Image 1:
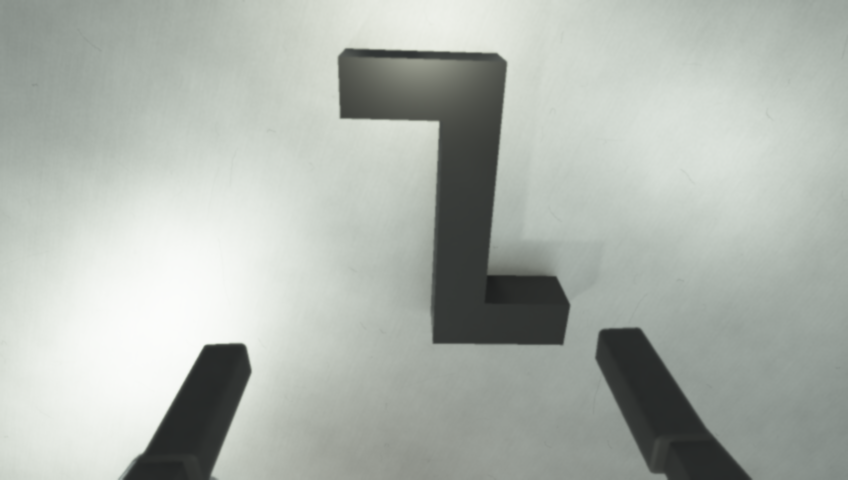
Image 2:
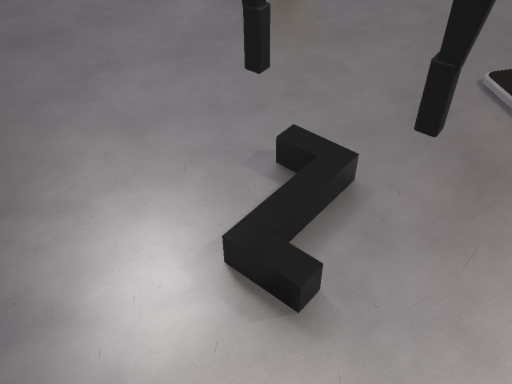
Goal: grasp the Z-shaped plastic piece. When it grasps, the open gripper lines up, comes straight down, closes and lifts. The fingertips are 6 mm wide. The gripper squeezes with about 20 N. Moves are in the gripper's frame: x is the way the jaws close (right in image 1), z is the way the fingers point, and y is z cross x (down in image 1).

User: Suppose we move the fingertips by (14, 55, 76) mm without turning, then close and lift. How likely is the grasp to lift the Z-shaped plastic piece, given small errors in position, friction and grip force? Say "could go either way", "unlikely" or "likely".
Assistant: unlikely

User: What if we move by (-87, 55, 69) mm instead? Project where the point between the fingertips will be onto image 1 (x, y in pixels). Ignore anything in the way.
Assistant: (197, 361)
